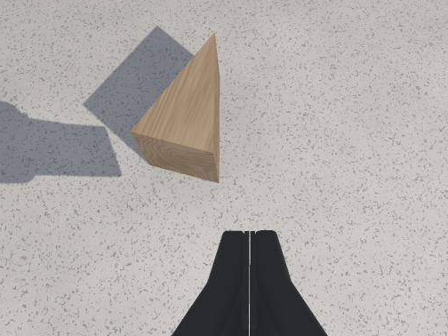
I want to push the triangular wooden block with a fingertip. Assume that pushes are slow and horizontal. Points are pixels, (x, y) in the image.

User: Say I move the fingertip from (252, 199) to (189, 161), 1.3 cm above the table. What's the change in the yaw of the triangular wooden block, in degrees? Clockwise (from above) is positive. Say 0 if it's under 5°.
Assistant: 37

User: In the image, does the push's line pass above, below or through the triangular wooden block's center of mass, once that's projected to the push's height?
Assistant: Below it

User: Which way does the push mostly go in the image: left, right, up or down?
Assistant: left
